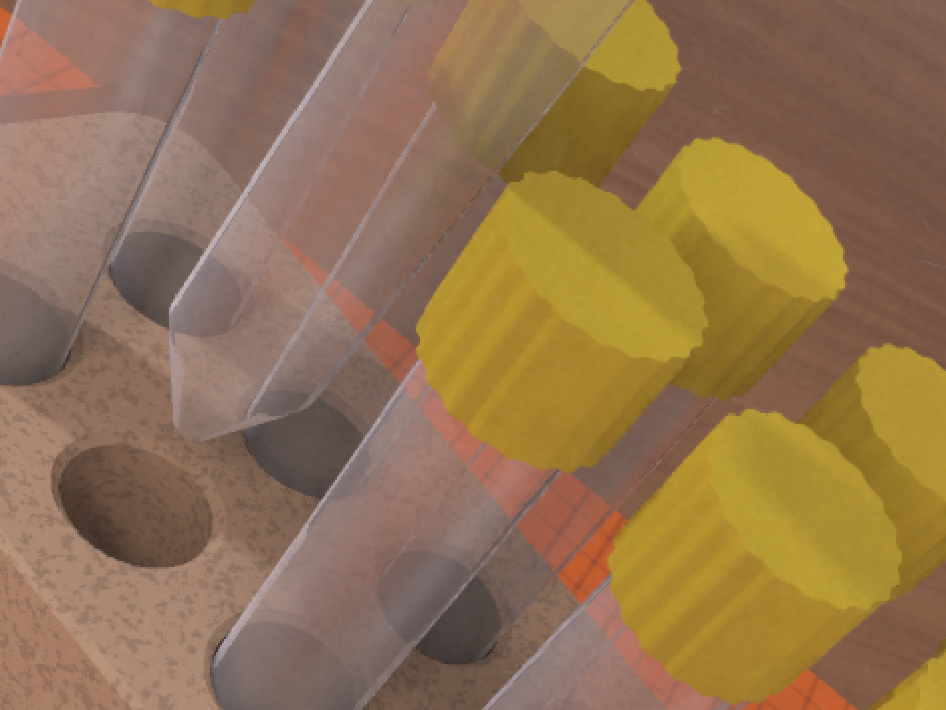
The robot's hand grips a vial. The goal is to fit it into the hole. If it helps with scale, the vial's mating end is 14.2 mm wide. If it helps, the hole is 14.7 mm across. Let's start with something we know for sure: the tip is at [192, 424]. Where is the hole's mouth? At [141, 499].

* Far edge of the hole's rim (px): [168, 452]
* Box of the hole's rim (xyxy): [61, 438, 216, 562]
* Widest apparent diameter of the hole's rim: 163 px
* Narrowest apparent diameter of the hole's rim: 111 px
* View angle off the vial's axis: 42 degrees
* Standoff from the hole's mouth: 11.6 mm
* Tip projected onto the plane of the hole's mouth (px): [151, 497]
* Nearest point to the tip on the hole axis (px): [182, 426]

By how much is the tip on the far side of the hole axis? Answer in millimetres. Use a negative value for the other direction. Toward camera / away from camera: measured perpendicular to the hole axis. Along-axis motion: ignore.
0.8

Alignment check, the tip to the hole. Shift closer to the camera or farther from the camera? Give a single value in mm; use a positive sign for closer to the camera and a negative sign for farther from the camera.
0.8

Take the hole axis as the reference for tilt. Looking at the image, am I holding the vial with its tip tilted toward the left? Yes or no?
Yes

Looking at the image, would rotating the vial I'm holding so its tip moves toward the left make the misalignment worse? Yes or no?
Yes

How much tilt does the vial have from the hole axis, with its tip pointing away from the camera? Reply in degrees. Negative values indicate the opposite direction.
4

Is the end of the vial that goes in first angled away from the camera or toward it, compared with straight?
away
